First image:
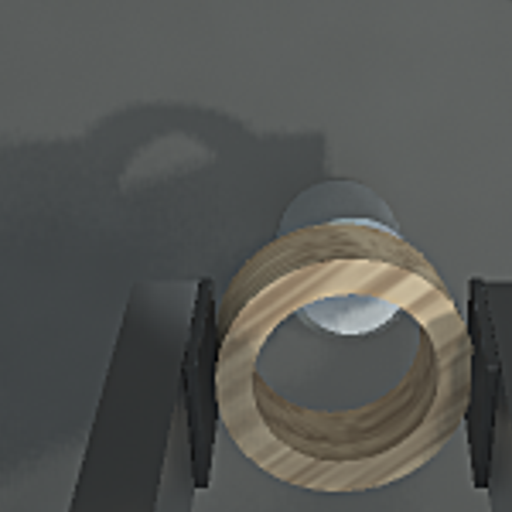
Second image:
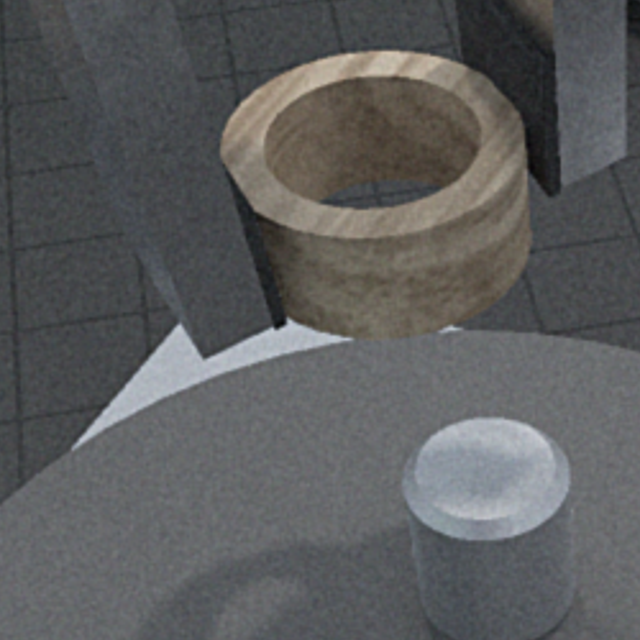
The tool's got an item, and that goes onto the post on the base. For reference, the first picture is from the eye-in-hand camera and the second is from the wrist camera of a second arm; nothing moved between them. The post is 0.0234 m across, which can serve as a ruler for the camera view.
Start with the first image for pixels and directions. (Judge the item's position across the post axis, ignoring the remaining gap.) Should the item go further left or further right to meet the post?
right
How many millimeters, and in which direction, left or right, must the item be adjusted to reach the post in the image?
4.9 mm, right
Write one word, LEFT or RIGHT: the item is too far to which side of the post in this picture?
LEFT
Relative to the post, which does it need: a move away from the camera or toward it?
away
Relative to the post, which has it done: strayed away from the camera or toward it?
toward
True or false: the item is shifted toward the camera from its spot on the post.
True
